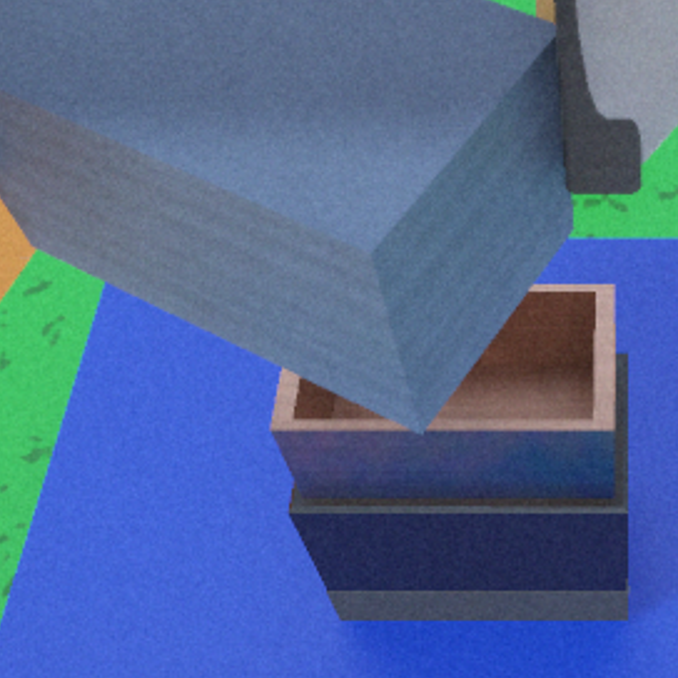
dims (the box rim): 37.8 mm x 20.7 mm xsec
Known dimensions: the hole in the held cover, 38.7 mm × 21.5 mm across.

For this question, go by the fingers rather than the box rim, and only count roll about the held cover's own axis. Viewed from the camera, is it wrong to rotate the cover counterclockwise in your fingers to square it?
No

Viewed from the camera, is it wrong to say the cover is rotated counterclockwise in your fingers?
Yes

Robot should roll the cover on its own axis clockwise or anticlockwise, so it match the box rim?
anticlockwise

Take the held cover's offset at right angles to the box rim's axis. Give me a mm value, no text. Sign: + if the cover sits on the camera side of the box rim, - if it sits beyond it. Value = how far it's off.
3.6

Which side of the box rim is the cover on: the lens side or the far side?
the lens side

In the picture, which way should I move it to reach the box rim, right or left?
right

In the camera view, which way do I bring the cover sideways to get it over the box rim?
To the right
